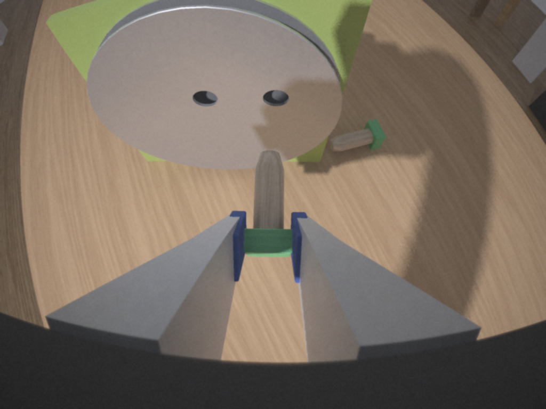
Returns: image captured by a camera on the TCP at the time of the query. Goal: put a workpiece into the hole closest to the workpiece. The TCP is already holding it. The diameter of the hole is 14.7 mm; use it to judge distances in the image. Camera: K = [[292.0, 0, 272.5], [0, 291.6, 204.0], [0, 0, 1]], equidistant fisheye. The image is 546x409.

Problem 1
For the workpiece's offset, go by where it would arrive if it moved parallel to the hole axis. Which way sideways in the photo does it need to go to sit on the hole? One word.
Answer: right
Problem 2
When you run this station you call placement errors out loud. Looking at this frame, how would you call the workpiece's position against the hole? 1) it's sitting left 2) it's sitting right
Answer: 1
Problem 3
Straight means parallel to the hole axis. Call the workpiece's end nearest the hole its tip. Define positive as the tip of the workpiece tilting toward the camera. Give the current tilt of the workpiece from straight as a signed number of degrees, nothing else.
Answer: 3
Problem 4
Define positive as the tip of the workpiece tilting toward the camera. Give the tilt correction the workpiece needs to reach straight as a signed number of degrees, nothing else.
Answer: -3
